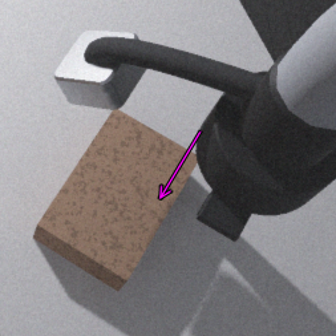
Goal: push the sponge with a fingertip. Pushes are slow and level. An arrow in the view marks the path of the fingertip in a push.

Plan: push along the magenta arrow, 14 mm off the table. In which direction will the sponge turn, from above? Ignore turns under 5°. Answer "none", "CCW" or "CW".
CW
